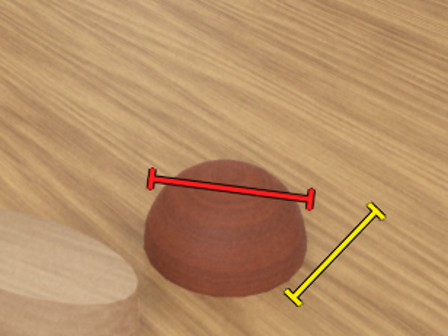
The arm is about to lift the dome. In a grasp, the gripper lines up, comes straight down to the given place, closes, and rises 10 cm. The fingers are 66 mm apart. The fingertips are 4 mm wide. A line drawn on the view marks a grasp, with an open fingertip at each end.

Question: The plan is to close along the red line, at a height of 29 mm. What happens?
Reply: It slips out of the fingers as they lift.
